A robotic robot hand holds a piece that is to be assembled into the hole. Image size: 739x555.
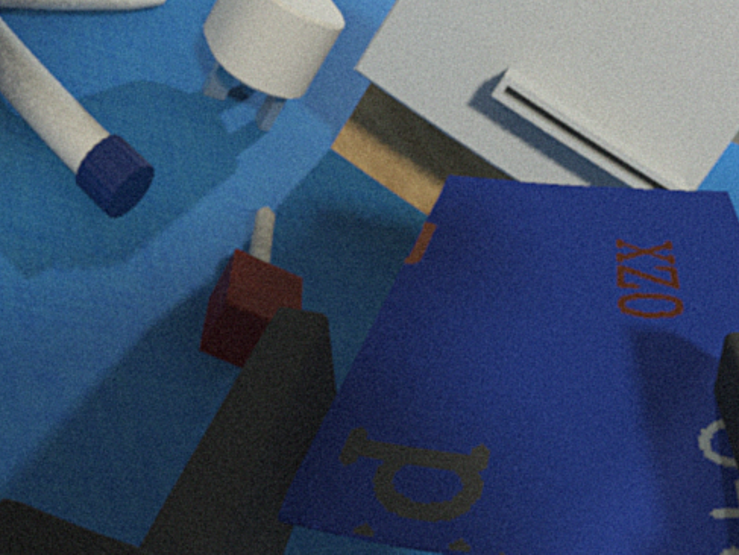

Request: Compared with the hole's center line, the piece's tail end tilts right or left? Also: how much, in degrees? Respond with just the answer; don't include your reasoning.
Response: 0.0 deg
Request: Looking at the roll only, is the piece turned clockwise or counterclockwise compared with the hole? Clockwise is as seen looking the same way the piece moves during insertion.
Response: counterclockwise
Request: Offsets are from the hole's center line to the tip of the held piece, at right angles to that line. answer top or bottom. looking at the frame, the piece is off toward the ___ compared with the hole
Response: top
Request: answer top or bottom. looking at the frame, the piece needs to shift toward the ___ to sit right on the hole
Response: bottom
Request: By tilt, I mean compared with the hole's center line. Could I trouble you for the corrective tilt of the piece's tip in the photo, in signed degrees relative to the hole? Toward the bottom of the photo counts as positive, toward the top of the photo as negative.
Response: +6.2°
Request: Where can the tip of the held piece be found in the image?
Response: (588, 187)
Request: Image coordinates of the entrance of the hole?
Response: (591, 145)
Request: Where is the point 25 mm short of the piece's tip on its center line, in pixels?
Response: (585, 250)
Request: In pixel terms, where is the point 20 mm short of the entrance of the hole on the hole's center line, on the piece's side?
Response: (589, 166)
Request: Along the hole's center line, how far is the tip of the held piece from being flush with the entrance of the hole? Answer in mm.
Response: Can't tell exactly when looking along the axis: probably 47 to 68 mm. A side view would help.
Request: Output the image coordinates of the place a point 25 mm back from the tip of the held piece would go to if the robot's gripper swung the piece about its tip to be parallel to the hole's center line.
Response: (585, 235)
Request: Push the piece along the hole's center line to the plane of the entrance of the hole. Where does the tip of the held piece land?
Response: (591, 120)
